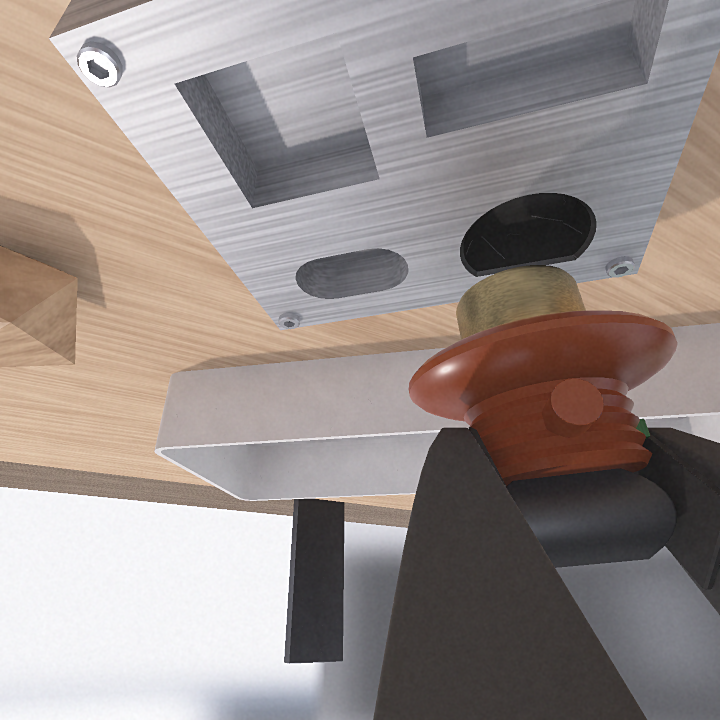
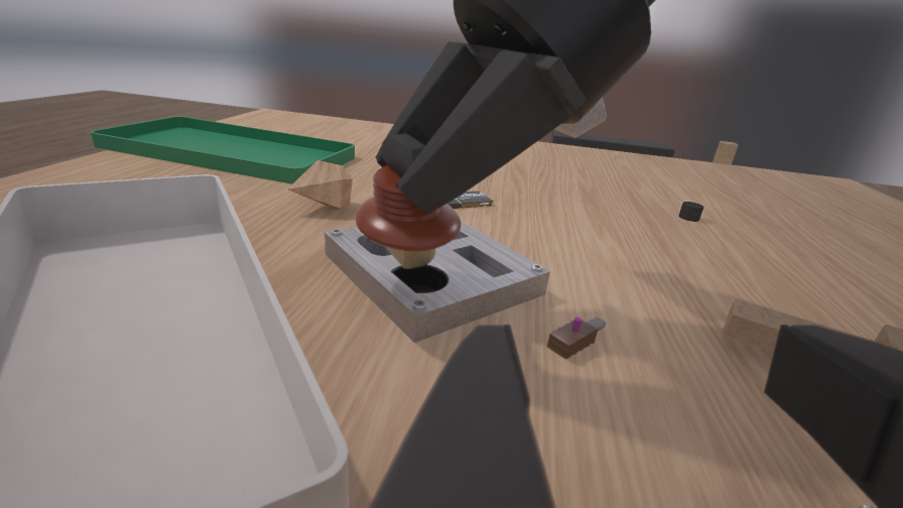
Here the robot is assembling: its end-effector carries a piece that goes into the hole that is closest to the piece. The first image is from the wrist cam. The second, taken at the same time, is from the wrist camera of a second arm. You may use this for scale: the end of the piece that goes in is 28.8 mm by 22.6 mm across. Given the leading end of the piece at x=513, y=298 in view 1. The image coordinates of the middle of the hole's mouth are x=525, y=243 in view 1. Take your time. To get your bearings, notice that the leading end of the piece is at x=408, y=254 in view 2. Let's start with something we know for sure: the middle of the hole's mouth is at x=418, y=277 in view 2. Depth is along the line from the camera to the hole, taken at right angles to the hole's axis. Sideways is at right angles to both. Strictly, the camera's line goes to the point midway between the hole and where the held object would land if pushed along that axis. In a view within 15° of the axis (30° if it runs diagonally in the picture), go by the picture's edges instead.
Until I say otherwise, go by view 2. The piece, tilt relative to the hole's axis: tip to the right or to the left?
right

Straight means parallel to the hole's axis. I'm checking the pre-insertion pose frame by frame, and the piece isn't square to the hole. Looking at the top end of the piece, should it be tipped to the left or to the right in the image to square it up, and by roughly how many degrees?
To the right, about 2°

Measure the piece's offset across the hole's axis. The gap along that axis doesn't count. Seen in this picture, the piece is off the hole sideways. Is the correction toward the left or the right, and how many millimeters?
Toward the right, 6.3 mm

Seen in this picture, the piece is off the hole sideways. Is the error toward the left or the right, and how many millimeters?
Toward the left, 6.3 mm

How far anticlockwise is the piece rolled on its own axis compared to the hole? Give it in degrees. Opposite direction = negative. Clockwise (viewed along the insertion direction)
-5

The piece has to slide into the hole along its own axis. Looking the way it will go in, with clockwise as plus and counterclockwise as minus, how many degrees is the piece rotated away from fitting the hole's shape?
+5°

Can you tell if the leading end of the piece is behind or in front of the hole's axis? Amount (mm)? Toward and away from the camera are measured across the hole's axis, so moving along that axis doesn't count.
1.7 mm behind

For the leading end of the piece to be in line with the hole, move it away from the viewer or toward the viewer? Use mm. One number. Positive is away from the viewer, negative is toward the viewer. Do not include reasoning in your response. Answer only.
-1.7

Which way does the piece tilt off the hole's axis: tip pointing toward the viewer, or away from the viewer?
away
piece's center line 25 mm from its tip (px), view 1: x=538, y=392
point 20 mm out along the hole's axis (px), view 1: x=541, y=309
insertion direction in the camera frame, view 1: [0.00, -0.87, 0.49]
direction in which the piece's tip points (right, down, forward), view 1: [-0.09, -0.90, 0.43]
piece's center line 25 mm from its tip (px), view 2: x=408, y=211
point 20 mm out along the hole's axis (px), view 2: x=420, y=243
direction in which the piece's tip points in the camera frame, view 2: [-0.05, 0.85, 0.53]
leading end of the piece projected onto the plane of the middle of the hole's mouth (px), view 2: x=406, y=275
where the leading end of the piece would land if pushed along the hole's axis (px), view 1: x=505, y=258
